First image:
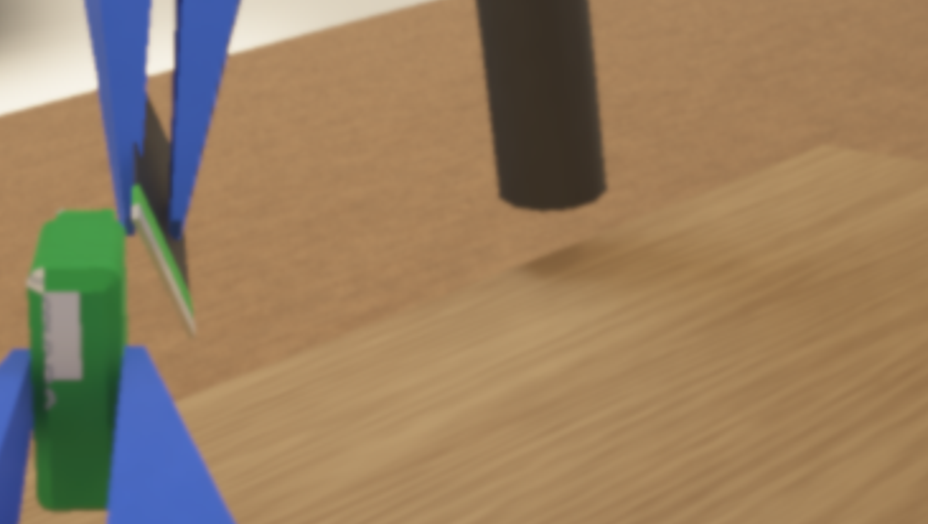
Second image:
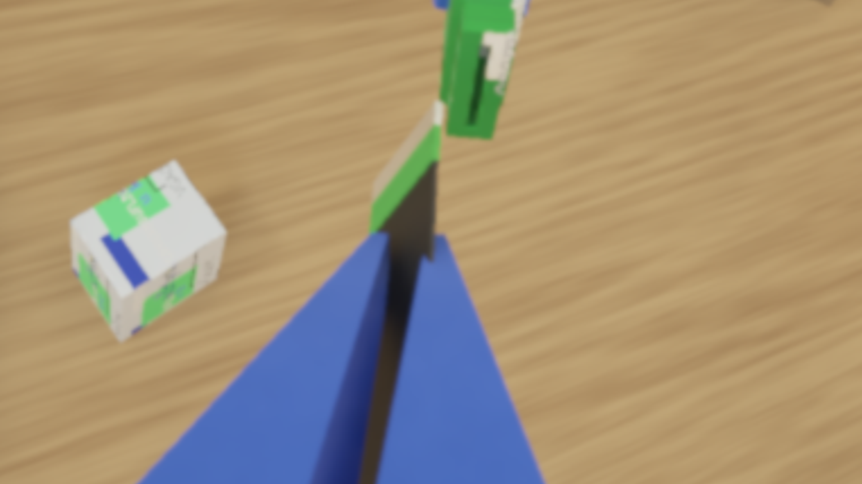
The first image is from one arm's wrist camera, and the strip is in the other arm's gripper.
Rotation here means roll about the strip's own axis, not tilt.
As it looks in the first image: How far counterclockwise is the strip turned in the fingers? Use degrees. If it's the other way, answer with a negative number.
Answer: +28

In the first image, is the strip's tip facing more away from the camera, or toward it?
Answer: toward

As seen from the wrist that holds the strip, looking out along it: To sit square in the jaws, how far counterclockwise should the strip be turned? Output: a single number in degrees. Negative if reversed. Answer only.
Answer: +28
